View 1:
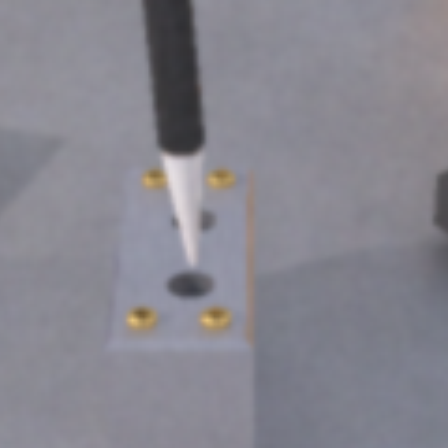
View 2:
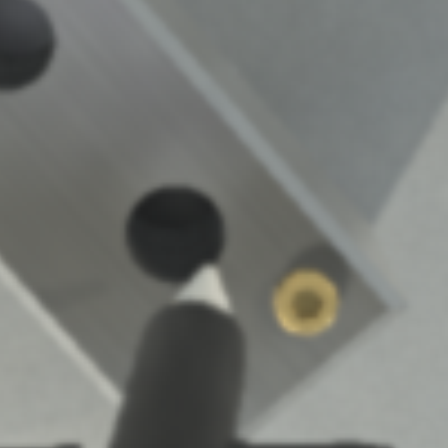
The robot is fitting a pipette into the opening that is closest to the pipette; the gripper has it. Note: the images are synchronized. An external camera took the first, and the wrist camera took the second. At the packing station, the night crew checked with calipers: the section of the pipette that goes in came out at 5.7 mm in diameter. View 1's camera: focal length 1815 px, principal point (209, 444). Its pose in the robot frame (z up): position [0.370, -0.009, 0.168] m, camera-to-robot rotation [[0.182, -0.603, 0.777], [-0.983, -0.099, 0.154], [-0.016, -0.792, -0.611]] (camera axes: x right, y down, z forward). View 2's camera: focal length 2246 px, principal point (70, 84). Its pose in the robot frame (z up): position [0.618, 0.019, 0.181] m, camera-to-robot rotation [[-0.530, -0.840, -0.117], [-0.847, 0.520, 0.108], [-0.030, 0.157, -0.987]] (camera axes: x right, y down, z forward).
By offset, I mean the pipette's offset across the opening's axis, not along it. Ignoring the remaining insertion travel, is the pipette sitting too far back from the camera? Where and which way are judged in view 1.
No.

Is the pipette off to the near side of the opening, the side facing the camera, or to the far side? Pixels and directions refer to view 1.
near

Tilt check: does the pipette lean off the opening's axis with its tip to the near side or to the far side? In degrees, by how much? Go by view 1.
near side, 3 degrees

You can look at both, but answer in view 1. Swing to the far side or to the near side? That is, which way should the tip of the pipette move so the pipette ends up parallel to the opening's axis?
far side

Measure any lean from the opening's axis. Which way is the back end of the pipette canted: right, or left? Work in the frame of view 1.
It's canted left.

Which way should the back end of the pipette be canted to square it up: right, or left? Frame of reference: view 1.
It should be canted right.
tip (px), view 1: (193, 262)
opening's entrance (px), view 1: (190, 284)
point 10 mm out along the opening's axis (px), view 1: (189, 225)
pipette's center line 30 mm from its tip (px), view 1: (173, 64)
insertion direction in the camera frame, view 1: [0.02, 0.79, 0.61]
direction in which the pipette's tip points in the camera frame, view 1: [0.08, 0.82, 0.57]
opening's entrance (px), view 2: (175, 234)
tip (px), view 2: (208, 274)
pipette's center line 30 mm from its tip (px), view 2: (180, 410)
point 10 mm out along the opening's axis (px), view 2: (177, 268)
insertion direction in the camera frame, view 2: [0.03, -0.16, 0.99]
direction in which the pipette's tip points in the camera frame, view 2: [0.11, -0.17, 0.98]
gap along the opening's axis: 6 mm
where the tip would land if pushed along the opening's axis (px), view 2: (206, 256)
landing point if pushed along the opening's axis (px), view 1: (194, 294)
